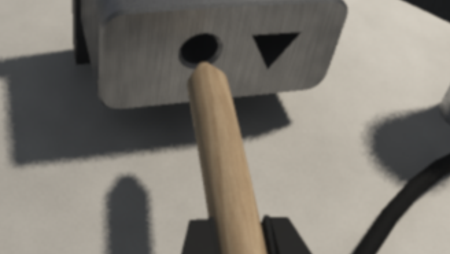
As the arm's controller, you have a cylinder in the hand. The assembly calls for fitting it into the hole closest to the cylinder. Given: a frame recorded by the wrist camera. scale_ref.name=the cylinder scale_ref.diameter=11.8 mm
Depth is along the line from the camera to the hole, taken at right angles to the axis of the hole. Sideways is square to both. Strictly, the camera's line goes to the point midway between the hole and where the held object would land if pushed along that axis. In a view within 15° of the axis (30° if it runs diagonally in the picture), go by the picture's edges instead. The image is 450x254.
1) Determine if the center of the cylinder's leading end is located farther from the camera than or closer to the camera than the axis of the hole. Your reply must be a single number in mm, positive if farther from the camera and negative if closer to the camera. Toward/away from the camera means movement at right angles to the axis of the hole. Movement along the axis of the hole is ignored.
-3

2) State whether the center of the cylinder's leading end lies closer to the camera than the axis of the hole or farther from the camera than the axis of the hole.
closer

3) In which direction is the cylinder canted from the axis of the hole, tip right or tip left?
right

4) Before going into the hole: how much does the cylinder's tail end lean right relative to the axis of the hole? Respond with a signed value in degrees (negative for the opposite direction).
-7

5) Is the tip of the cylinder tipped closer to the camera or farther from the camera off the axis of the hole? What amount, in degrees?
farther, 4 degrees

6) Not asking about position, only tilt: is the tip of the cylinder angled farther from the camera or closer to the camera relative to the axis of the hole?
farther

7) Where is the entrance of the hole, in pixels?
[200, 51]

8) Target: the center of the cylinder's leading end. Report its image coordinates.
[203, 67]

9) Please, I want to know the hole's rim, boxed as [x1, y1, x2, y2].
[181, 36, 219, 66]

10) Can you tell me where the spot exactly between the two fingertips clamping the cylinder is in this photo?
[233, 229]

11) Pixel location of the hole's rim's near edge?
[195, 38]

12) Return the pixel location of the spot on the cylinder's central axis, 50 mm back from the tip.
[231, 206]

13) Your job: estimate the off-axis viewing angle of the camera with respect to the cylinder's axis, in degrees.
42 degrees

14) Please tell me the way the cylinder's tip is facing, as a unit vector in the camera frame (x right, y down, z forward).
[0.00, -0.72, 0.69]

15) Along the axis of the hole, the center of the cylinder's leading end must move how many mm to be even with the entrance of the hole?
10 mm

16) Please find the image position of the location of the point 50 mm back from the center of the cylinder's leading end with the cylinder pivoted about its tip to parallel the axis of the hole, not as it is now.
[259, 205]

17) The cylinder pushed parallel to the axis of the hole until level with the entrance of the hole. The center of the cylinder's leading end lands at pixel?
[194, 45]

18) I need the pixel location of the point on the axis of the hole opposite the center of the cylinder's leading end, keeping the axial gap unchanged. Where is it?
[210, 73]
